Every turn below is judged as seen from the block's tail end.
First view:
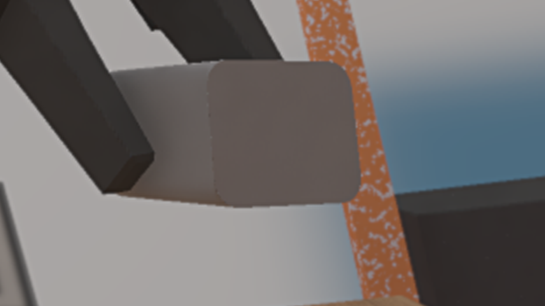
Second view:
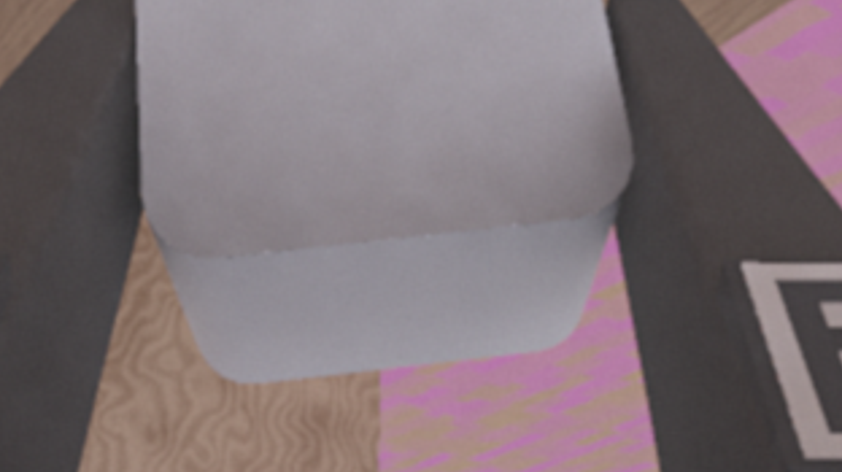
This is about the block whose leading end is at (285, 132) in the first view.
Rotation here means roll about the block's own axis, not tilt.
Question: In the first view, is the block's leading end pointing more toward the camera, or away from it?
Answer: Toward
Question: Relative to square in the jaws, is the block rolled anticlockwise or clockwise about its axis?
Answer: Anticlockwise
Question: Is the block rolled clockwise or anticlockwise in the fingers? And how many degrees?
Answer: Anticlockwise, 7.1 degrees
